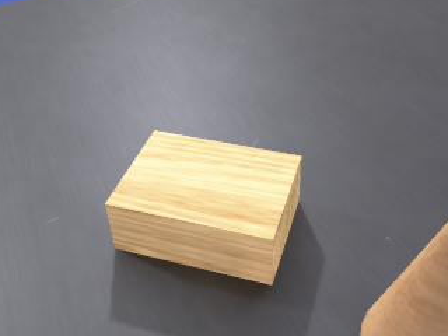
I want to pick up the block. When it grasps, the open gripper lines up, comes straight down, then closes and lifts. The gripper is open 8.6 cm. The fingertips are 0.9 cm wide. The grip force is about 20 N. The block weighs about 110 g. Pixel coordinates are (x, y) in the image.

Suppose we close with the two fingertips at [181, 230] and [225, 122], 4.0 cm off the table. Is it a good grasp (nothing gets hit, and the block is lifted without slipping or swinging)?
No
